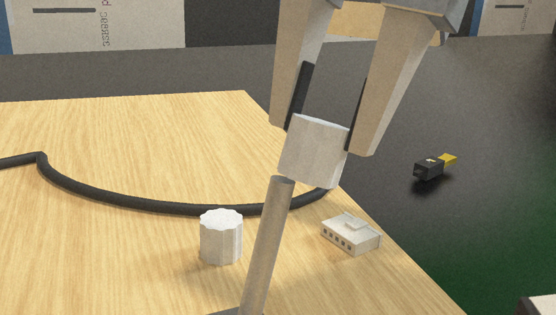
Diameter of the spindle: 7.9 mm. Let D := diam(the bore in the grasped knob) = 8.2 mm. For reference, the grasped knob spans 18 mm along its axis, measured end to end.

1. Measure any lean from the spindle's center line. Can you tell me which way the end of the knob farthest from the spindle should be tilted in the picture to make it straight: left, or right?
Left

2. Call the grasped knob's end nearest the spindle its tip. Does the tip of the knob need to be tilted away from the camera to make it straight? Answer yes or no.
yes

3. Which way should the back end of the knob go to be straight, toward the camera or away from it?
Toward the camera, by 5°.

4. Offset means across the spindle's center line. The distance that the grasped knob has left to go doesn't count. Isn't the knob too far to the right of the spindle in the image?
Yes

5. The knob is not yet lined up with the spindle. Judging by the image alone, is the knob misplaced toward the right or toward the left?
Toward the right
